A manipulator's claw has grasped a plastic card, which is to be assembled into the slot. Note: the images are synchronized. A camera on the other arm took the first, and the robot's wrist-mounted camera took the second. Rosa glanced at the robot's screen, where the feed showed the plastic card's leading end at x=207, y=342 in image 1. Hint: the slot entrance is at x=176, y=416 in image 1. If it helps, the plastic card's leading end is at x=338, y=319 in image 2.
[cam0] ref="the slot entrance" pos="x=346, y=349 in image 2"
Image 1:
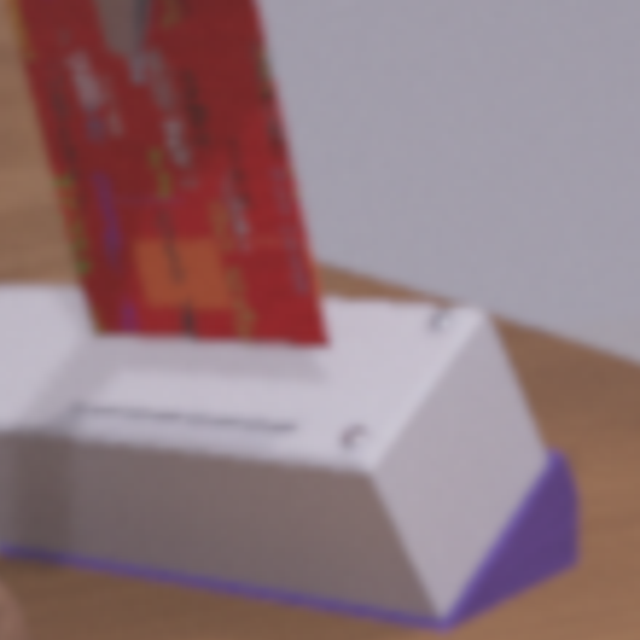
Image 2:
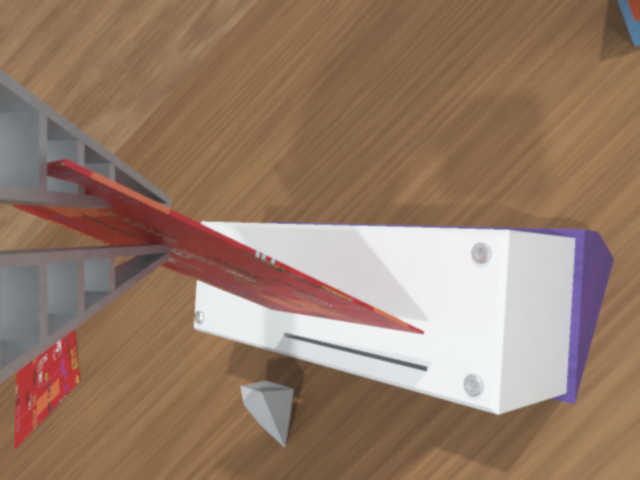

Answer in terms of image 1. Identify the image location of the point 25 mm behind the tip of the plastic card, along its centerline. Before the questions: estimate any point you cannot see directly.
x=175, y=208
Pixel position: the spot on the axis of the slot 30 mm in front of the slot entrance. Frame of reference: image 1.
x=102, y=287
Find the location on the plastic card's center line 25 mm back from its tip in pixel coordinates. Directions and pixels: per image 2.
x=269, y=289
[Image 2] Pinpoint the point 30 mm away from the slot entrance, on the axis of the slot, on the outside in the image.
x=261, y=359
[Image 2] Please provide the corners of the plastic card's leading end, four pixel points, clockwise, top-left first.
x=275, y=307, x=420, y=330, x=419, y=334, x=274, y=310
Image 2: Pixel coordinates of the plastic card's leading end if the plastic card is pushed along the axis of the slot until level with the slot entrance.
x=363, y=317
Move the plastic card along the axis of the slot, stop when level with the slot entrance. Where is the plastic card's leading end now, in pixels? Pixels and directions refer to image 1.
x=229, y=382
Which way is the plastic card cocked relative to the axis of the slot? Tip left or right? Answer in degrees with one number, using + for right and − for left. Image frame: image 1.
-15
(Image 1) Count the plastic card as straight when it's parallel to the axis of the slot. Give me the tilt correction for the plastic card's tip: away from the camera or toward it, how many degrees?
Away from the camera, 12°
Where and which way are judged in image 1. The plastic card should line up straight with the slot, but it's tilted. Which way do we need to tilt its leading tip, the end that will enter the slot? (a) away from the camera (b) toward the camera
a
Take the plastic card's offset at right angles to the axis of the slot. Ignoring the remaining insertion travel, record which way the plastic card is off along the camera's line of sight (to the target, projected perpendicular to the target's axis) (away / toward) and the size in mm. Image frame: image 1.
Away, 1.6 mm
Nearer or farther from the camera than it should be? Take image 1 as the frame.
farther
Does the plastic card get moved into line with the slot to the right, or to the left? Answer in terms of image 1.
left
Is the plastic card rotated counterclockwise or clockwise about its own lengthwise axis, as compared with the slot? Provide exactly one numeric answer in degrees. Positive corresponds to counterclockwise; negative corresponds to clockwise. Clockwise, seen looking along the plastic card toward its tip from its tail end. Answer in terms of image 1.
1
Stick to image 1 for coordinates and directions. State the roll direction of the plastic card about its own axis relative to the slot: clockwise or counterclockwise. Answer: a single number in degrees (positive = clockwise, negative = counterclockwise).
-1
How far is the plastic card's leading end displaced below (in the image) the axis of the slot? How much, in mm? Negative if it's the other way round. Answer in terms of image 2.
-8.2
